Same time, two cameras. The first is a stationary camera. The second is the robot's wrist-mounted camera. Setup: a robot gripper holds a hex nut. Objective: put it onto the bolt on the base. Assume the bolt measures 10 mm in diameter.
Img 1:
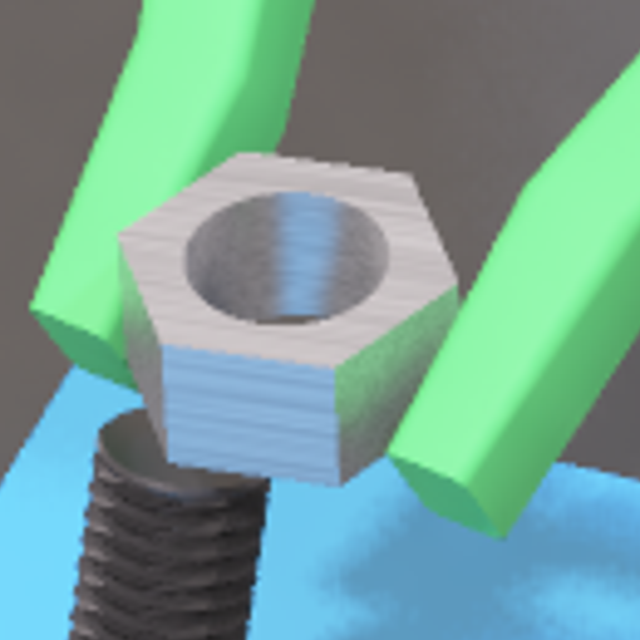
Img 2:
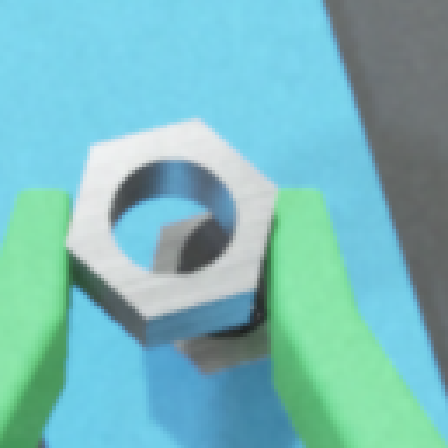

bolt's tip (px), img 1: (185, 446)
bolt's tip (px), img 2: (233, 263)

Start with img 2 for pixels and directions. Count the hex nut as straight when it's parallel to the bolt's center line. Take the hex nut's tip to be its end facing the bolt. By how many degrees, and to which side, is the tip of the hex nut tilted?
2° to the left

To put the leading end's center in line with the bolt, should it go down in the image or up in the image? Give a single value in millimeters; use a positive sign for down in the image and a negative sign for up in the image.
0.1
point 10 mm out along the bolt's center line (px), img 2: (237, 251)

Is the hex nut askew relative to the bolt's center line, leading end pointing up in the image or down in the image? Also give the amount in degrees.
down, 16°

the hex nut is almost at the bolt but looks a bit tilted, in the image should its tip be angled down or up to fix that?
its tip should be angled up.
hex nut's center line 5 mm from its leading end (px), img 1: (289, 309)
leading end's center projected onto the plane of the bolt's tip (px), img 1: (276, 485)
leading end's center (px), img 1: (292, 381)
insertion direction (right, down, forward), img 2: [0.00, 0.09, 1.00]
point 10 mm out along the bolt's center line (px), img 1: (210, 282)
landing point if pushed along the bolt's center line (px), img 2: (169, 262)
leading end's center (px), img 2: (169, 254)
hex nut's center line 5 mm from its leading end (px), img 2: (171, 232)
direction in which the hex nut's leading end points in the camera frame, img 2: [-0.03, 0.36, 0.93]

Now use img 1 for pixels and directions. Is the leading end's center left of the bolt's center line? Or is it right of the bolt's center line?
right

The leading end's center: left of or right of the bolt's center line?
right

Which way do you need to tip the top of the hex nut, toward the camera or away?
away

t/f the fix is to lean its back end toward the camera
false
